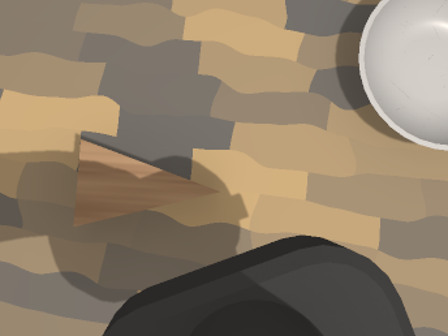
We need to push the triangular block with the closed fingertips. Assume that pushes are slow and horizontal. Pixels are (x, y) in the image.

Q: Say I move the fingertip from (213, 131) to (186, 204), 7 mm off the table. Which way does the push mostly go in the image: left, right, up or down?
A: down

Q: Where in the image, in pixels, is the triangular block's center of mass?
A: (127, 185)

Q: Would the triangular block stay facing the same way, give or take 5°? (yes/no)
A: no
